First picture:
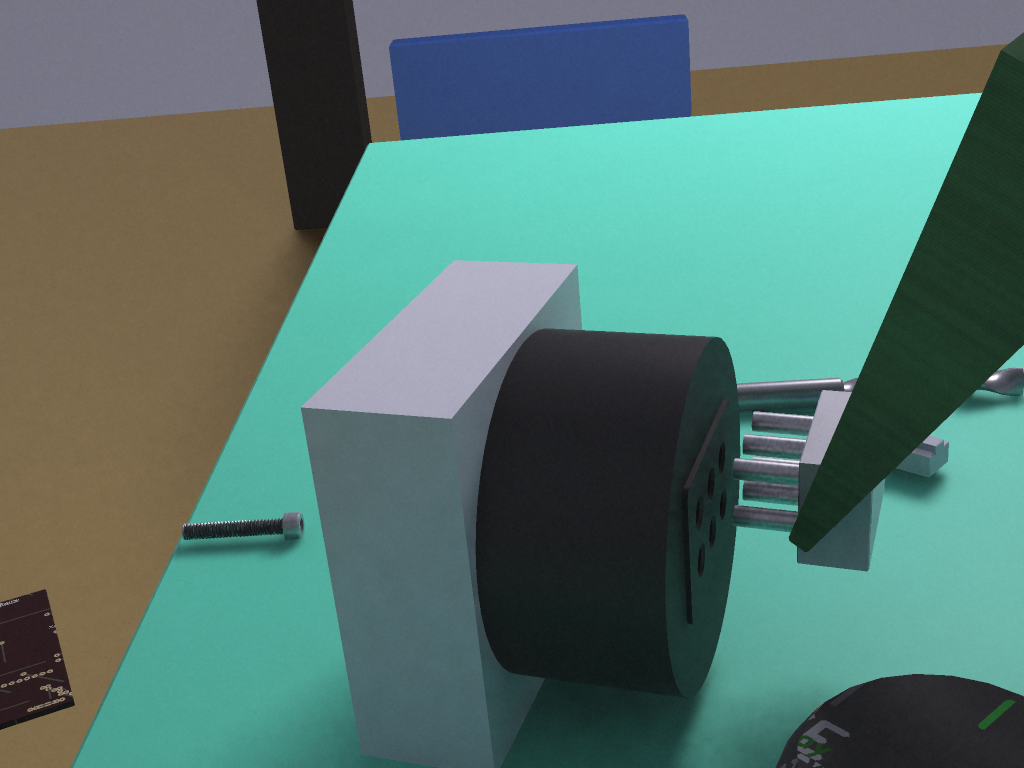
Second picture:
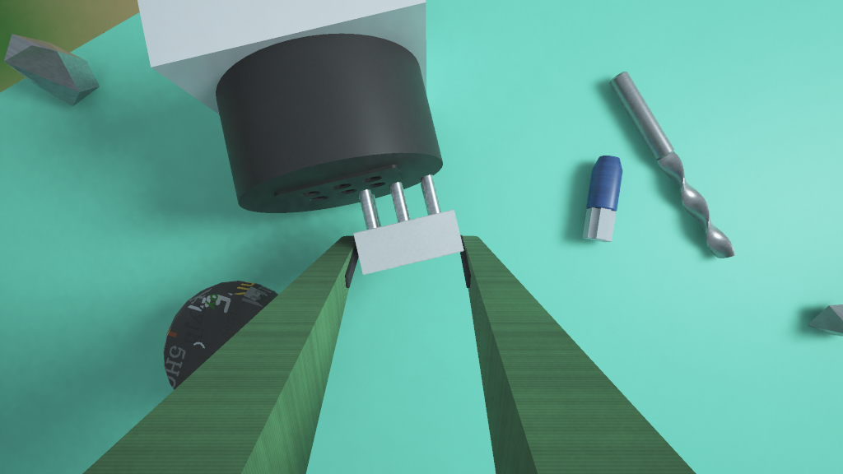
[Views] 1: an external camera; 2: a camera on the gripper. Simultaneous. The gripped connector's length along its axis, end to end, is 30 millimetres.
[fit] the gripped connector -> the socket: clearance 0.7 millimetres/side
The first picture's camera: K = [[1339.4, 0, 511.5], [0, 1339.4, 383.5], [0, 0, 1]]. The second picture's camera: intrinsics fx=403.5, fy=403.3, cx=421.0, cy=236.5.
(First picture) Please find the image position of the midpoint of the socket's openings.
(712, 507)

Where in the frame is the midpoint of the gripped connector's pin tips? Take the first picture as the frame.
(744, 467)

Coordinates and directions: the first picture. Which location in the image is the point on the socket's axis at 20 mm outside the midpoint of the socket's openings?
(804, 516)

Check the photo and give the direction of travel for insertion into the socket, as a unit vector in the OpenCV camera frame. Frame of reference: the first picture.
[-0.94, -0.06, 0.33]

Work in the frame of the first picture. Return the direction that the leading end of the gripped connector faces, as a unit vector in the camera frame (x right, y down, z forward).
[-0.94, -0.08, 0.33]

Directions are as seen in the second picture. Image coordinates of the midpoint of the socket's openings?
(344, 189)

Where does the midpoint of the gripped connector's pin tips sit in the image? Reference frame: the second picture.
(396, 186)

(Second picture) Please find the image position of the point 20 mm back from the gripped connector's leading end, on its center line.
(408, 236)

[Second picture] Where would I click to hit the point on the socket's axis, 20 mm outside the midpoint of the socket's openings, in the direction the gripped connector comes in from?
(356, 239)

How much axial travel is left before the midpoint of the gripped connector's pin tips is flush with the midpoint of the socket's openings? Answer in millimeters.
3.5 mm

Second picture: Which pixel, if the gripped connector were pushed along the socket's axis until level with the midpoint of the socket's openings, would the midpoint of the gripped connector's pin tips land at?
(394, 177)

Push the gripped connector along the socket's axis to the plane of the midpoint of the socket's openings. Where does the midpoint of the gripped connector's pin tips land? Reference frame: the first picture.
(729, 465)

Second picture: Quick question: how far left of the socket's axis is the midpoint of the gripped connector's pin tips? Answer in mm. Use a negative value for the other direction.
-19.7

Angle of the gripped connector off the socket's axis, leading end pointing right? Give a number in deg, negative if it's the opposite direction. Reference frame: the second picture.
0

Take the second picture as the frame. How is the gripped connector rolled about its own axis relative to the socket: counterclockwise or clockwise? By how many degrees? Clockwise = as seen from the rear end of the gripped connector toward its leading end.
1 degree clockwise

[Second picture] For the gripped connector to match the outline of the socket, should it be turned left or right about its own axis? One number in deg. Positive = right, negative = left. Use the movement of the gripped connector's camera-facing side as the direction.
-1

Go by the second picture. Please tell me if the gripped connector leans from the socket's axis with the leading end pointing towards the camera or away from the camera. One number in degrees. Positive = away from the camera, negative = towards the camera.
-1

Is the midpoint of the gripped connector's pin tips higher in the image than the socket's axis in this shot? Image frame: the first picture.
Yes

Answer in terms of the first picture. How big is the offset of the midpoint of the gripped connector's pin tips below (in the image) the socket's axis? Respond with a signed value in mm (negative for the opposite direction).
-9.7
